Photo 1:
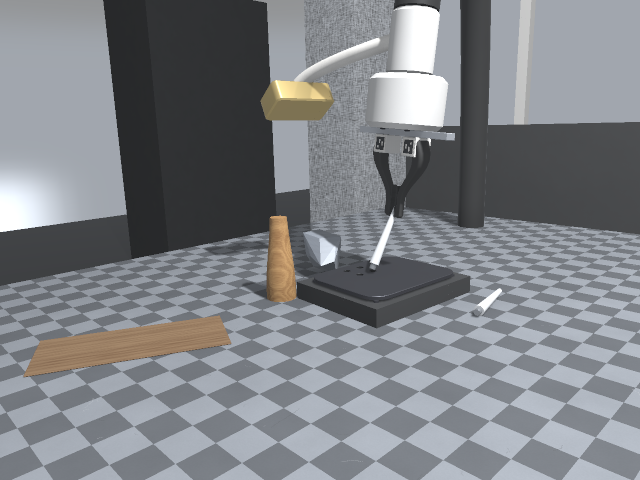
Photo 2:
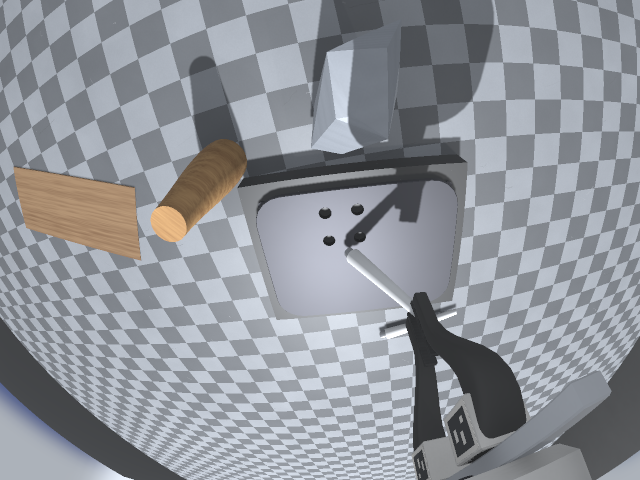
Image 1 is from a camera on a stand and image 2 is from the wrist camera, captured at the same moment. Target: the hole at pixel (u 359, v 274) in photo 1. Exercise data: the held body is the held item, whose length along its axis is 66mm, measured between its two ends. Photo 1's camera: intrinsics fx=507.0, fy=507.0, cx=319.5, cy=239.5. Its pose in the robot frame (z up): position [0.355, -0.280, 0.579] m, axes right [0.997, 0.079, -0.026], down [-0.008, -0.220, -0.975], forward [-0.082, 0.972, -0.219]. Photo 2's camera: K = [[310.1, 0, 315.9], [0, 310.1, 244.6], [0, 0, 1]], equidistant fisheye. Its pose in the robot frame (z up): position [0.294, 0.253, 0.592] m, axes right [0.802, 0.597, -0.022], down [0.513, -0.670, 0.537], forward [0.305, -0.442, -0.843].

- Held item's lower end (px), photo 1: (372, 269)
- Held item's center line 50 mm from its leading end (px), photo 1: (391, 220)
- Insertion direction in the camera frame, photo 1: [0.03, 0.98, 0.22]
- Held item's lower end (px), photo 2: (348, 251)
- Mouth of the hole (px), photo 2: (329, 240)
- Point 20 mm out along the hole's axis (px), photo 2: (329, 261)
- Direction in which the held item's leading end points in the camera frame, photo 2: [-0.47, -0.45, 0.76]
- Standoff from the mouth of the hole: 4.6 mm
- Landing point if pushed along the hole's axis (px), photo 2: (347, 247)
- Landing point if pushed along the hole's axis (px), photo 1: (372, 273)
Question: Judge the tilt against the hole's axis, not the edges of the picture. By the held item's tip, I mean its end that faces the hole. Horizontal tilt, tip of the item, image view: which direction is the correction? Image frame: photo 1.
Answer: Right
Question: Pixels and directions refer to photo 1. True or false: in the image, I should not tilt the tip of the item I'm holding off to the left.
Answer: True
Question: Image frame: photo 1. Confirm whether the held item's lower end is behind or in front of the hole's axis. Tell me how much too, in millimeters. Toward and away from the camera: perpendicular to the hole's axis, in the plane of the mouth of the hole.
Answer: Behind, 3.0 mm
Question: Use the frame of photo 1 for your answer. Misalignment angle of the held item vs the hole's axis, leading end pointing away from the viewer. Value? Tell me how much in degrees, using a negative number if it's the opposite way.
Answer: -20
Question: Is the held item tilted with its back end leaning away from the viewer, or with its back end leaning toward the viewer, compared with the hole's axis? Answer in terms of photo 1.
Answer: Away
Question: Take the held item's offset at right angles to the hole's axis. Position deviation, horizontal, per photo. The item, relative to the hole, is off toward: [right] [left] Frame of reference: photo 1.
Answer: Right
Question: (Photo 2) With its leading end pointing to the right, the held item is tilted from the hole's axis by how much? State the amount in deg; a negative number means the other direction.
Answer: -29
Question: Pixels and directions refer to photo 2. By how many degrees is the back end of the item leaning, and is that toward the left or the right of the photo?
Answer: 29°, toward the right.
